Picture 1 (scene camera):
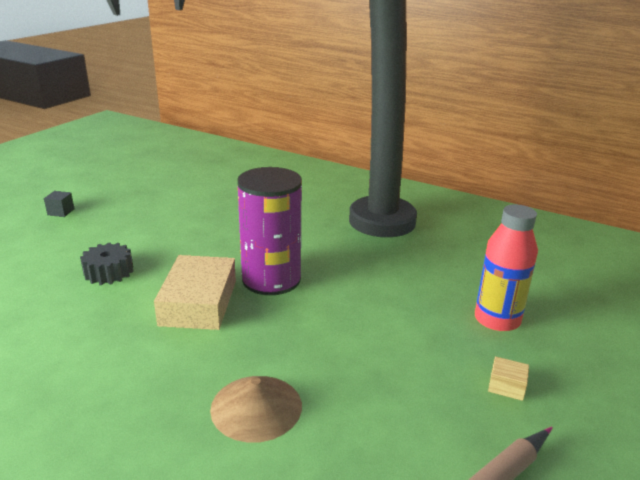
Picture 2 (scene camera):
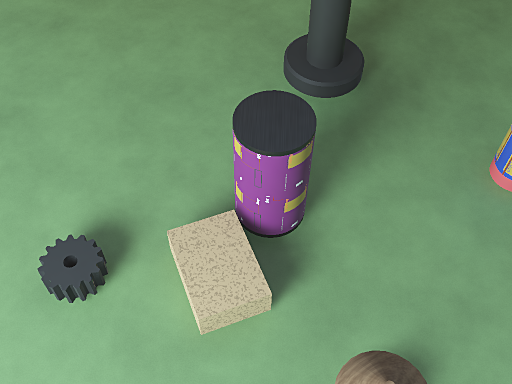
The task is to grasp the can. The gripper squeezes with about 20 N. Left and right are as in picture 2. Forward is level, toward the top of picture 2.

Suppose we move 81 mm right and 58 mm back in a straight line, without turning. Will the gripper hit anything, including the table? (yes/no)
no
